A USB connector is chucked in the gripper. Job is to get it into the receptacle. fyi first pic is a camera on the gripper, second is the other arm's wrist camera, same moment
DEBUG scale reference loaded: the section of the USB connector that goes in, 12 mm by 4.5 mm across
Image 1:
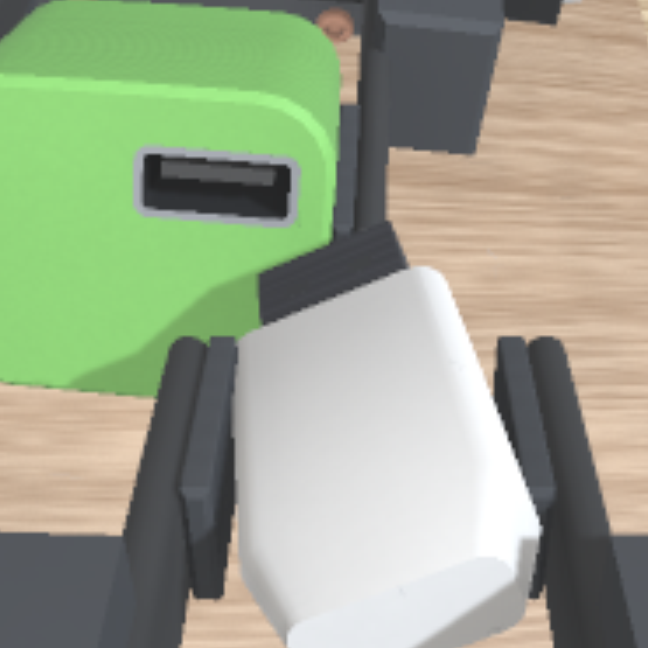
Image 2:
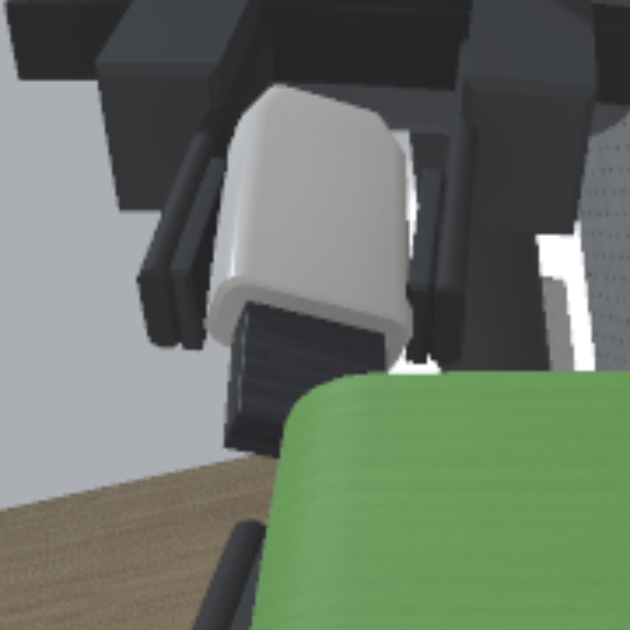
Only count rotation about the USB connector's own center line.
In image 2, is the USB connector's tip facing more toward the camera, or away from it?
Toward
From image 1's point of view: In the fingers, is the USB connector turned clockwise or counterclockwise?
Counterclockwise
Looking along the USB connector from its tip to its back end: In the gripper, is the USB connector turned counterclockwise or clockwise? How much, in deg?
Clockwise, 21.2°
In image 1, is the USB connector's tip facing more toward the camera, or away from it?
Away
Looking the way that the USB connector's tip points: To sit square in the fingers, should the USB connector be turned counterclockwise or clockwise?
Clockwise
